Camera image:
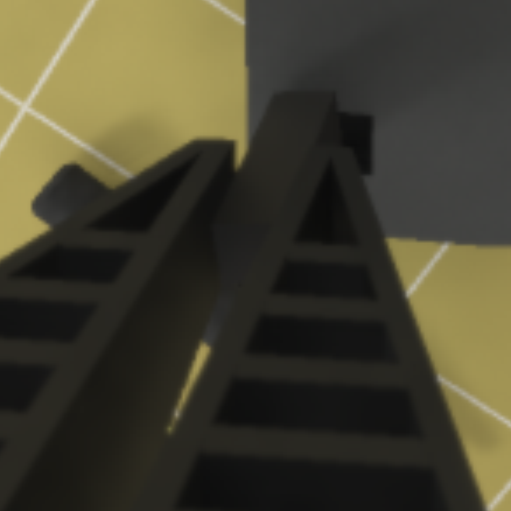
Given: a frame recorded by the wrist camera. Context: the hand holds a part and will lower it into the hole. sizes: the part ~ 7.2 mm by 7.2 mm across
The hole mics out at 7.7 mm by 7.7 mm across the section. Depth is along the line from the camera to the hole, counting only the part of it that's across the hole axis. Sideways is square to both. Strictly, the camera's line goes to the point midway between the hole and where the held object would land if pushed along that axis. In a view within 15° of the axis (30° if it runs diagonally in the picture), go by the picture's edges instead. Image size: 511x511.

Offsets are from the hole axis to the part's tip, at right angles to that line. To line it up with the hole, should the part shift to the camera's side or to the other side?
the other side

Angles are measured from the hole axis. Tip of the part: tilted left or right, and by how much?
Left by 5°

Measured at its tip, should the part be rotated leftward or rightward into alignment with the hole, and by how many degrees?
Rightward, 5°

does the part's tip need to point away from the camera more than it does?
yes

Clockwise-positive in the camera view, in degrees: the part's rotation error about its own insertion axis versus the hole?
-6°

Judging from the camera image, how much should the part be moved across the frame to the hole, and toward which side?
5 mm toward the right

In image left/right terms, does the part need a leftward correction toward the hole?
No

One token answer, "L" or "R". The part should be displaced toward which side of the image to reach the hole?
R

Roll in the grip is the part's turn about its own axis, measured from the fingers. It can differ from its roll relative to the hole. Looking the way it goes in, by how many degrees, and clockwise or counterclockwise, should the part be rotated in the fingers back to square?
It should be rotated 6° clockwise back to square.
